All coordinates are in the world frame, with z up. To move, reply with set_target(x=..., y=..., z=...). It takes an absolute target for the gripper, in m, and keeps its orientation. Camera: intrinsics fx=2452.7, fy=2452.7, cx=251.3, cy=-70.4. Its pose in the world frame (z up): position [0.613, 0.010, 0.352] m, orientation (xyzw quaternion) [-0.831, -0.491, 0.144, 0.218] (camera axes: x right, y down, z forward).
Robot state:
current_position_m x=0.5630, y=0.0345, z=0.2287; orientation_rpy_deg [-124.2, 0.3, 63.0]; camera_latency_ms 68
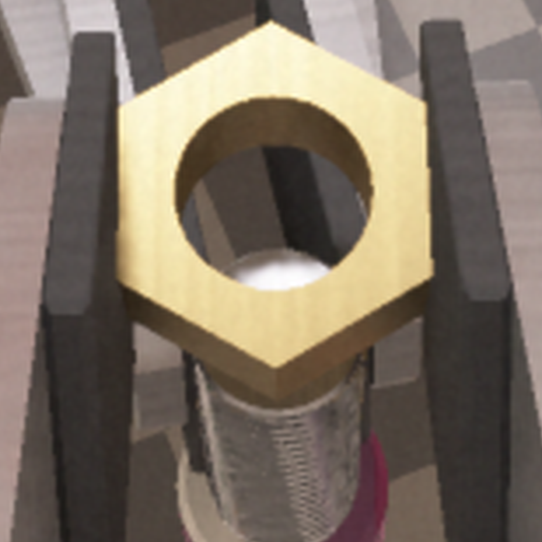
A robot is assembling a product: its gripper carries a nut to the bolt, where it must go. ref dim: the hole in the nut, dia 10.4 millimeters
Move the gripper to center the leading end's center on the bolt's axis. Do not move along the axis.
set_target(x=0.5669, y=0.0325, z=0.2285)
